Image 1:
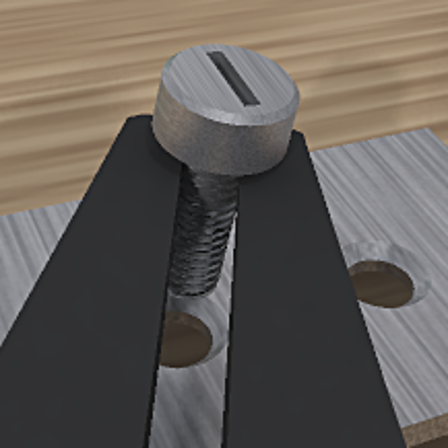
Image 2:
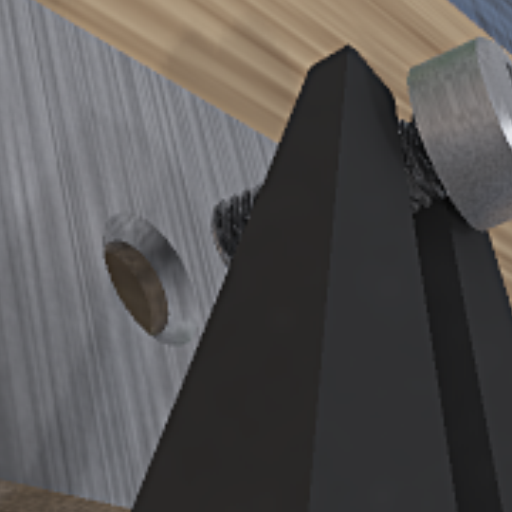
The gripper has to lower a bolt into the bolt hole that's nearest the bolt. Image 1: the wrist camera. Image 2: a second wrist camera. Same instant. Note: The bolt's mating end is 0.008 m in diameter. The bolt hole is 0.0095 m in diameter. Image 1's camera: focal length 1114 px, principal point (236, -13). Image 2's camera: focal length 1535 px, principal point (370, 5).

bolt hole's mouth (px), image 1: (175, 327)
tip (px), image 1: (185, 277)
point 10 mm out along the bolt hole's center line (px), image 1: (180, 264)
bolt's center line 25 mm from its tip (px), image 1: (226, 106)
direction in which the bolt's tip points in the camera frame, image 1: [-0.20, 0.87, 0.45]
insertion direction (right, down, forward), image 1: [-0.09, 0.88, 0.46]
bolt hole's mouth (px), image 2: (151, 277)
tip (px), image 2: (232, 244)
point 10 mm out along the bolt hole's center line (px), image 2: (239, 227)
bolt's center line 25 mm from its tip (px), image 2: (485, 132)
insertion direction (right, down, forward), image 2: [-0.82, 0.50, 0.29]
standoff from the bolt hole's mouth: 0.0087 m
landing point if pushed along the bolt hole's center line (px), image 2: (155, 288)
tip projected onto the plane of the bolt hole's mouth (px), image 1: (180, 331)
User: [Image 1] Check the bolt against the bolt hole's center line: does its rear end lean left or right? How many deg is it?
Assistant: right, 6°
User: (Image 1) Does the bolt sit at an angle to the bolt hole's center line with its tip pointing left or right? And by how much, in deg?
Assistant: left, 6°
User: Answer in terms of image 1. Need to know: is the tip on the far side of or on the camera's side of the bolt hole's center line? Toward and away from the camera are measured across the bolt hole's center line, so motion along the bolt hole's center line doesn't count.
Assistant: camera's side
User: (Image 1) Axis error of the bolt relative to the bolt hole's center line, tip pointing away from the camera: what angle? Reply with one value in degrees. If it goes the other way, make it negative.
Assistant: 0
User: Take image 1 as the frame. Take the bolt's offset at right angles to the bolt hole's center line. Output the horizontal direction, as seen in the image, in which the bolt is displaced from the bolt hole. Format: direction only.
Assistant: right
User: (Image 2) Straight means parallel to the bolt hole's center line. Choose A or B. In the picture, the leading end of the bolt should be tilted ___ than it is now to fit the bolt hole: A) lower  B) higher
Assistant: A
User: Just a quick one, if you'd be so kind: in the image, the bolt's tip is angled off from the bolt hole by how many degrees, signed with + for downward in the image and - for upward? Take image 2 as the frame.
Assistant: -5°
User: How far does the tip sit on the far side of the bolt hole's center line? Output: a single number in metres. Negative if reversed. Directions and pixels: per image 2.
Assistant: -0.0002
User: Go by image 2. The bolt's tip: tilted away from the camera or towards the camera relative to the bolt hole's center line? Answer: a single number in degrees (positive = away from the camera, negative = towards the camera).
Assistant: -3
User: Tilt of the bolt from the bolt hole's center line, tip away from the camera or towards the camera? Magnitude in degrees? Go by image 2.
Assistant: towards, 3°
